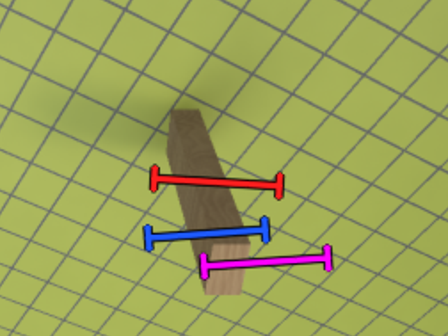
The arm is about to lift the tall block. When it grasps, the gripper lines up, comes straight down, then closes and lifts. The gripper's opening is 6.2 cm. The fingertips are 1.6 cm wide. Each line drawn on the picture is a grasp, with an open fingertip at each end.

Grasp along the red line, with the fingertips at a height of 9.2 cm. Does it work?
No.
